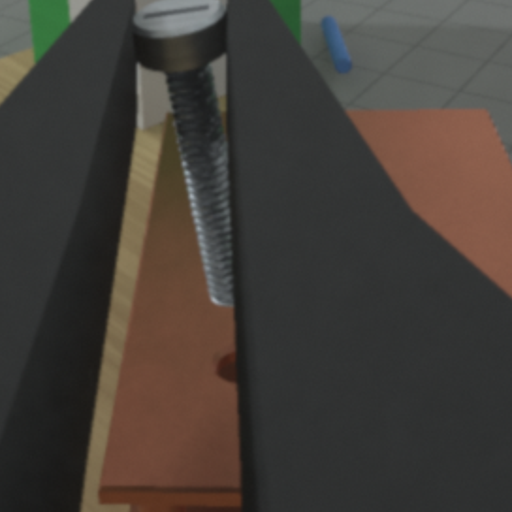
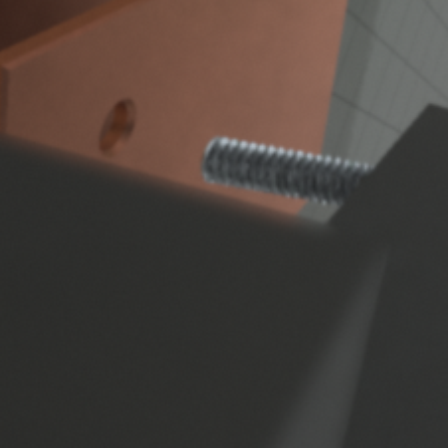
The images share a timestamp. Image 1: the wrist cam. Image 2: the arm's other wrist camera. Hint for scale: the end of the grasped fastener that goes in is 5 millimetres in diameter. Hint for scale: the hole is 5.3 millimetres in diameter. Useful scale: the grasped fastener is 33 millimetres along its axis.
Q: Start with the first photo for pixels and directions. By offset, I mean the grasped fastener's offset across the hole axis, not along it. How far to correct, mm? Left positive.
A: -1 mm
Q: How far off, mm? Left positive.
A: 1 mm
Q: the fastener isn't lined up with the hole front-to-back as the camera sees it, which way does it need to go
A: back, away from the camera
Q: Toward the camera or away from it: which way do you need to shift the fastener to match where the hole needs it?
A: Away
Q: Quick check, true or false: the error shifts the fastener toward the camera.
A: True
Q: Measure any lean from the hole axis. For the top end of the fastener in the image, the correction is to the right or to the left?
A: right
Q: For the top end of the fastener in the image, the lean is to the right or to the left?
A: left
